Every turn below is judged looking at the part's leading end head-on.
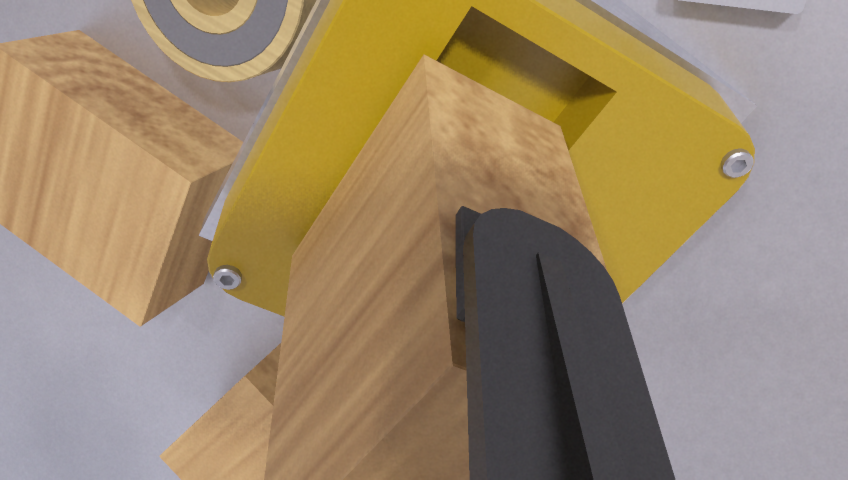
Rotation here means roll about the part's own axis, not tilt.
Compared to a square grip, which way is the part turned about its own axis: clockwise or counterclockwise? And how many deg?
counterclockwise, 5 degrees
